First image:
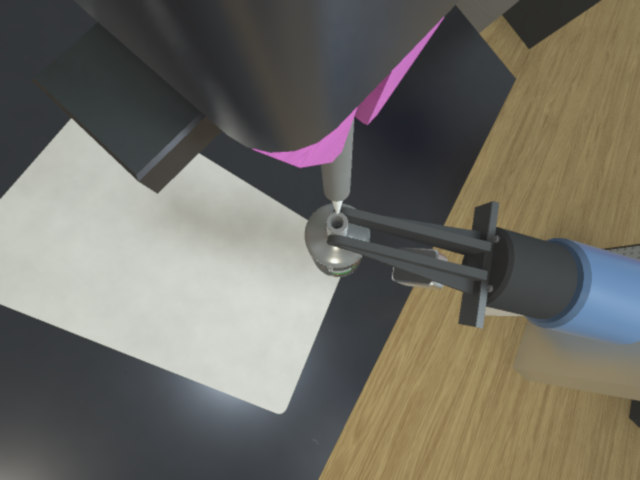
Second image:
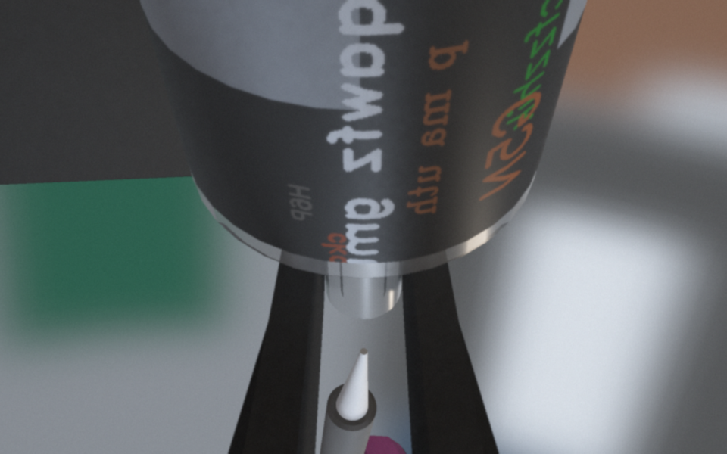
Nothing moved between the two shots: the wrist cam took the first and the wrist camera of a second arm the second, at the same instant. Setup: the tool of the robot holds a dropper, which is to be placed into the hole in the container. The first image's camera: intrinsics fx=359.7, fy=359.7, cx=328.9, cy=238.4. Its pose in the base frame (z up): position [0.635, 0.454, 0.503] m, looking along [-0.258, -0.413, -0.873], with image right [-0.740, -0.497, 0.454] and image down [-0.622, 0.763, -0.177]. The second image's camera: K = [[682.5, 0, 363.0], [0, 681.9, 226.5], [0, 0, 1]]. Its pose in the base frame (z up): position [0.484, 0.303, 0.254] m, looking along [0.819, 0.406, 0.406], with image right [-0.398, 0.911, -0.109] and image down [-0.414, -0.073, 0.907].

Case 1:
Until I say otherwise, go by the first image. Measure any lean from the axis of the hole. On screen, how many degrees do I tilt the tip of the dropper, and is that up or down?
6°, up
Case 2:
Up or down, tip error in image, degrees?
Down 6°
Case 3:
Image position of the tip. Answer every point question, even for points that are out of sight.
(337, 212)
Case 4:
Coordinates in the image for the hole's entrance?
(337, 222)
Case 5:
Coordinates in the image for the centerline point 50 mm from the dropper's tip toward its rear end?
(336, 169)
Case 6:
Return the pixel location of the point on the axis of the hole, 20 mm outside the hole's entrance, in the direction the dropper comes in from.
(337, 213)
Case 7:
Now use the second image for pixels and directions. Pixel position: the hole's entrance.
(363, 287)
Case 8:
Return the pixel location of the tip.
(363, 351)
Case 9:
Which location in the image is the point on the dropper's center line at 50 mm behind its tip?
(345, 434)
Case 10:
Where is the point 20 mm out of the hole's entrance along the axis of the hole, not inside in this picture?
(363, 341)
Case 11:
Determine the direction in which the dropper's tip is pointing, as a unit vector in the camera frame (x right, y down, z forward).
[0.10, -0.59, -0.80]
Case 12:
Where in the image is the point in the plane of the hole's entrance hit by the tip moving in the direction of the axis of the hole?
(363, 289)
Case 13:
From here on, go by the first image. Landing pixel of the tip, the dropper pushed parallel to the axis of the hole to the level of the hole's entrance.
(337, 222)
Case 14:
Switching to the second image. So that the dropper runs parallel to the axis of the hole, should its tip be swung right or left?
Left
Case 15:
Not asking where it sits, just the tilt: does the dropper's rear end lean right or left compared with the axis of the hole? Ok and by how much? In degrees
Left, 6°
